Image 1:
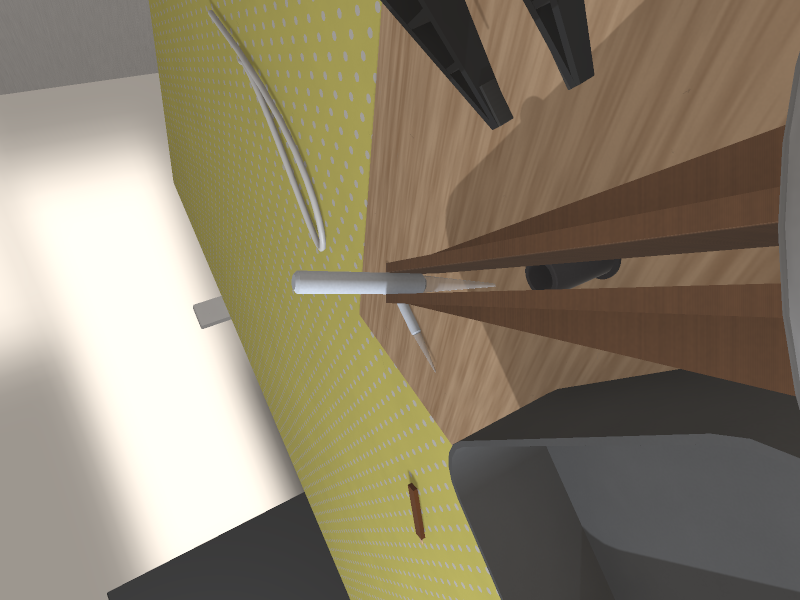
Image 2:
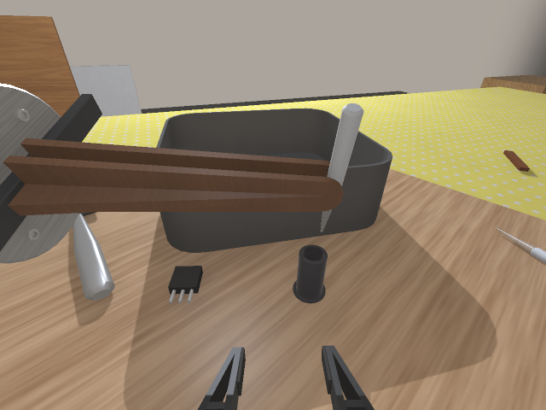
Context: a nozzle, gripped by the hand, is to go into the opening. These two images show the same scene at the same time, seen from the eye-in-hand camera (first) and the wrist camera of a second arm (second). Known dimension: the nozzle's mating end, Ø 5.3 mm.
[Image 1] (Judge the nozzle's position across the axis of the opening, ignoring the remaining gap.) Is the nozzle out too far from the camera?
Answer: Yes
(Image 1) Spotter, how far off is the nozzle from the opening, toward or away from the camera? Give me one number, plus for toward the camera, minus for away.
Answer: -2 mm
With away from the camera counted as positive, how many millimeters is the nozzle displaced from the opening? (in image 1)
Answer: 2 mm
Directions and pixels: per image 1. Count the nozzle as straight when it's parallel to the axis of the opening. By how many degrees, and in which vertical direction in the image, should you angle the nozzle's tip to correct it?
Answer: 18° up
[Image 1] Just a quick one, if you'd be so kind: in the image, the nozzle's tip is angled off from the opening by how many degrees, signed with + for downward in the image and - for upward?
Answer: +18°
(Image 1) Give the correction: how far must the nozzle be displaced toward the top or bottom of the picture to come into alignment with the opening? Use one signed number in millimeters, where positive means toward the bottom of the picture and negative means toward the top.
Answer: +3 mm
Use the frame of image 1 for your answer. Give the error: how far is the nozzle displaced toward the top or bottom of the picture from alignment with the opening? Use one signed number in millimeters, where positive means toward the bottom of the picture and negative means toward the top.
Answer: -3 mm
